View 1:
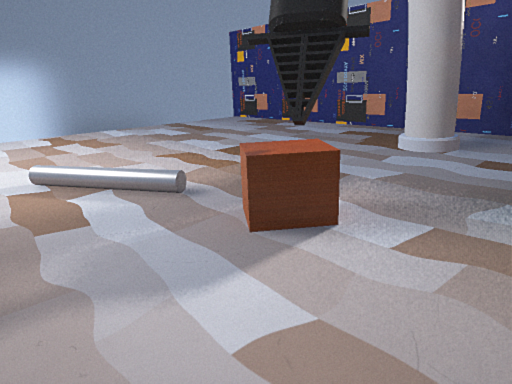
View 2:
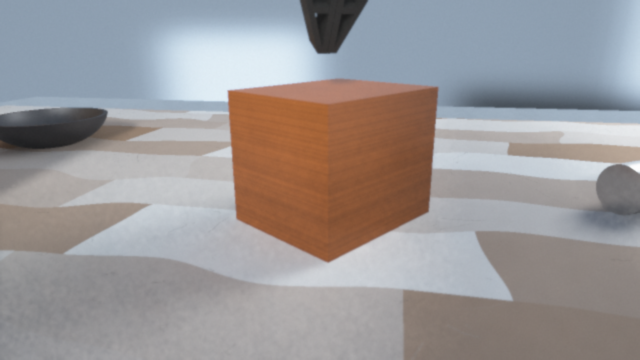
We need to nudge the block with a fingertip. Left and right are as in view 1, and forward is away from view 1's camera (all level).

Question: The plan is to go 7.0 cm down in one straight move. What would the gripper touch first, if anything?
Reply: The block
